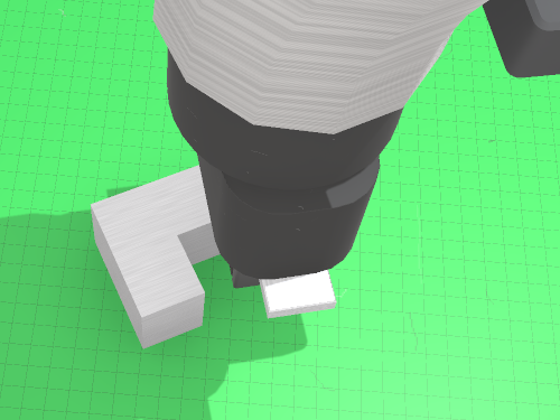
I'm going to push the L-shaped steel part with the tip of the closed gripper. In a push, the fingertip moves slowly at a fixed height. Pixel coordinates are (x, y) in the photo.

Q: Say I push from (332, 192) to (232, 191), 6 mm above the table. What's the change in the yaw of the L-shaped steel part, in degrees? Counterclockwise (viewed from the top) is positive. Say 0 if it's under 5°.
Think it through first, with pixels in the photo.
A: In the photo, it goes mostly left.
The center of mass is at (183, 236). Projected to the push's height, it's at (182, 248).
The push's line passes above the center of mass.
Pushing left, above the center of mass, turns it counterclockwise.
Answer: 14
